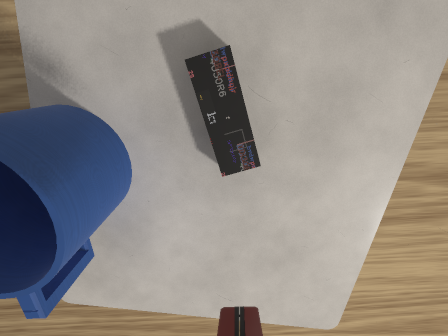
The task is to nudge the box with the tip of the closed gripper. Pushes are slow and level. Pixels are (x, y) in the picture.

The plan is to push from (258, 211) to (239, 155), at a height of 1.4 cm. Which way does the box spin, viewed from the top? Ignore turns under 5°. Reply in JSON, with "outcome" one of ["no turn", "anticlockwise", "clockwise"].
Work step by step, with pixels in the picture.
In the picture, it goes mostly up.
The center of mass is at (226, 114).
The push's line passes through the center of mass.
Pushing up, through the center of mass, slides it with almost no turn.
Answer: {"outcome": "no turn"}
